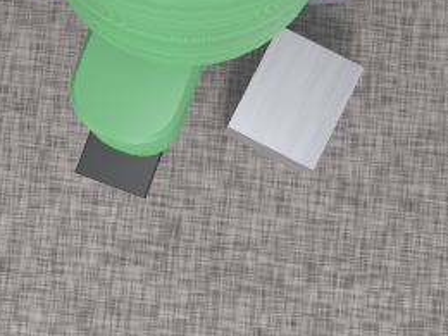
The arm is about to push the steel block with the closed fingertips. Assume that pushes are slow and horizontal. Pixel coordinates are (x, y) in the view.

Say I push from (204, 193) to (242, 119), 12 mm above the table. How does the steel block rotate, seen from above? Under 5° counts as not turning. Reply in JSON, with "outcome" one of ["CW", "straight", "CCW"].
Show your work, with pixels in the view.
In the view, it goes mostly up.
The center of mass is at (290, 102).
The push's line passes left of the center of mass.
Pushing up, left of the center of mass, turns it clockwise.
Answer: {"outcome": "CW"}
